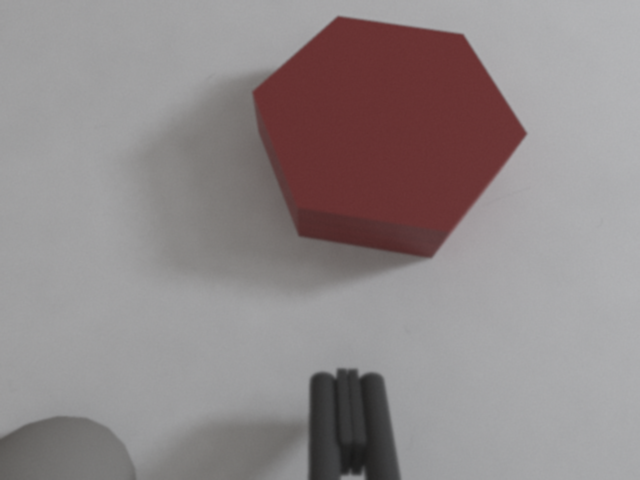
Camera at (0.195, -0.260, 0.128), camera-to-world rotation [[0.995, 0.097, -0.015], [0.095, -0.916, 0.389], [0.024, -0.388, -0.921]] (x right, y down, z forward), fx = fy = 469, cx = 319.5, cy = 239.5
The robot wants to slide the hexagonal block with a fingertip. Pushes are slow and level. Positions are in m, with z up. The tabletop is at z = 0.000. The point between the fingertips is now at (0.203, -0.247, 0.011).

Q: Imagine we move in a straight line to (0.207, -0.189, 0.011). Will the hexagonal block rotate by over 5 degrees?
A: No
